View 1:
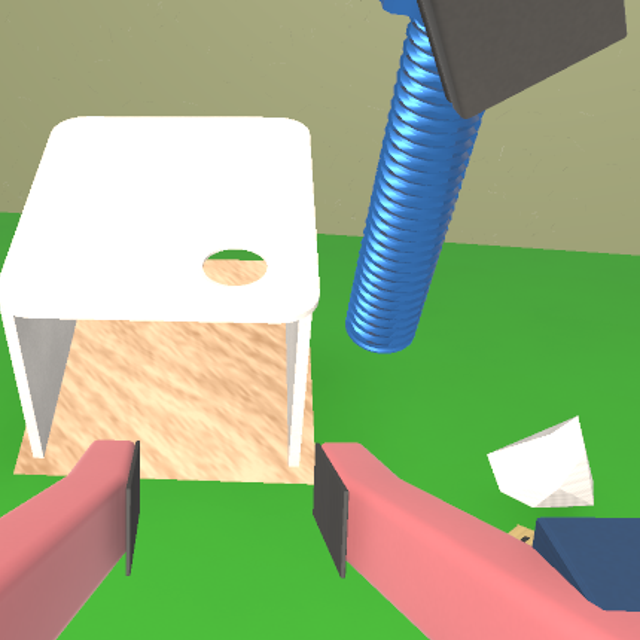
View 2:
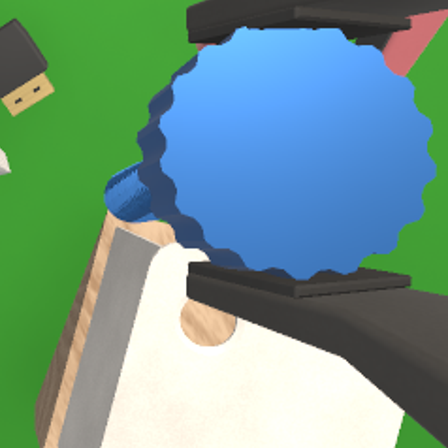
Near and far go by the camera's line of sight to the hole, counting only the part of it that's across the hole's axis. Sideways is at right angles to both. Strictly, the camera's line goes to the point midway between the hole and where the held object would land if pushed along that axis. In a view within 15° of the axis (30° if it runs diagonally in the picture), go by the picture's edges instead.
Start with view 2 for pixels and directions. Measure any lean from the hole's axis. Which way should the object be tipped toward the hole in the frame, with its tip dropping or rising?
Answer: rising
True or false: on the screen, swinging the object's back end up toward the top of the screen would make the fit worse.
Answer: True
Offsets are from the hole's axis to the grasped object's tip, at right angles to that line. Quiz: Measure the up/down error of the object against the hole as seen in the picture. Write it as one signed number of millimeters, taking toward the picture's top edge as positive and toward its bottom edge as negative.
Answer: +22.7 mm
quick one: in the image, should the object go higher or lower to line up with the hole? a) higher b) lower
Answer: b
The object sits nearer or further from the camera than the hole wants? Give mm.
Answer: Nearer, 38.4 mm.
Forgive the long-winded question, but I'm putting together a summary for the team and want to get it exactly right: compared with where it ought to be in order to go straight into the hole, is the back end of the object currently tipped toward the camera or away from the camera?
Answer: Toward
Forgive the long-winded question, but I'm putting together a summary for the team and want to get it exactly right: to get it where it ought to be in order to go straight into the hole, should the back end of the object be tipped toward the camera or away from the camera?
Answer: Away
